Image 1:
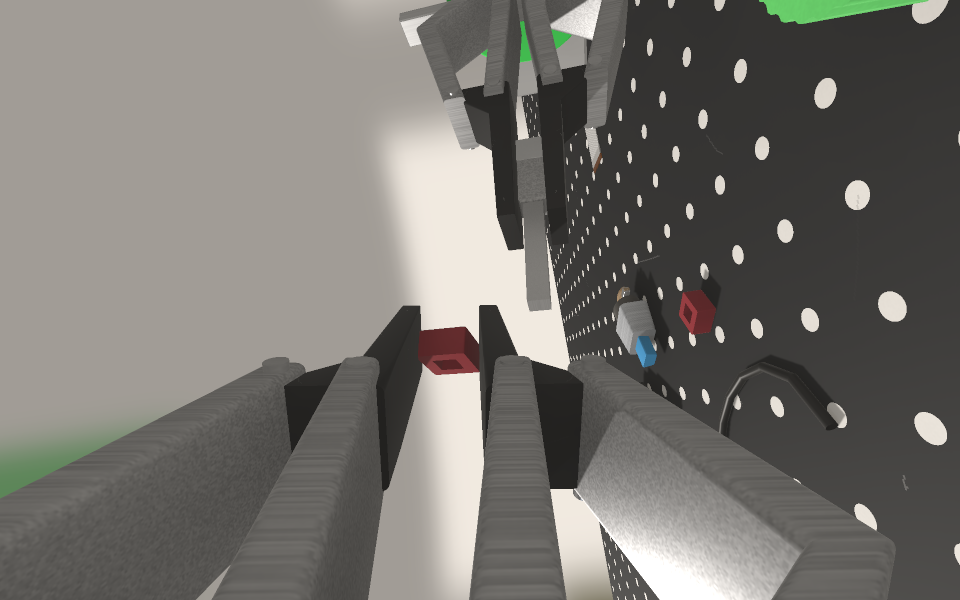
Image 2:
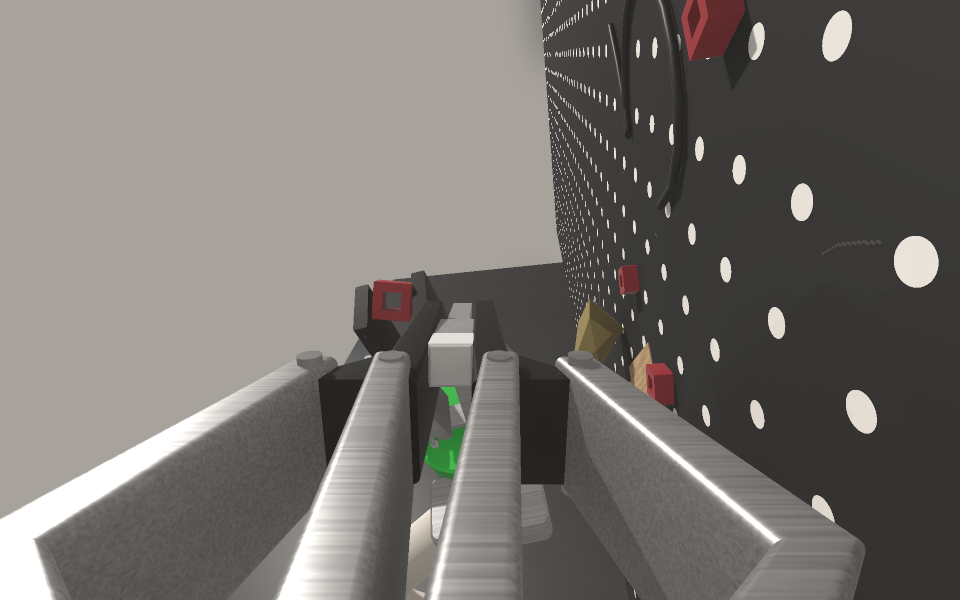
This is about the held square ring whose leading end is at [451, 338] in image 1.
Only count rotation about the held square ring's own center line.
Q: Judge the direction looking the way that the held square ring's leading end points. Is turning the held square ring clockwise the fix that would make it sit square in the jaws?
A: yes

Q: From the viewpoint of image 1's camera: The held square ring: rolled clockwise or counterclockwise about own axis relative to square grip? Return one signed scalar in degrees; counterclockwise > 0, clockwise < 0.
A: 19

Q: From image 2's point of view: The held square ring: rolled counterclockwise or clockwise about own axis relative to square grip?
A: clockwise

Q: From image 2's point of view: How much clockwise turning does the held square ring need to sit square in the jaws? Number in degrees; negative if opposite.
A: -19
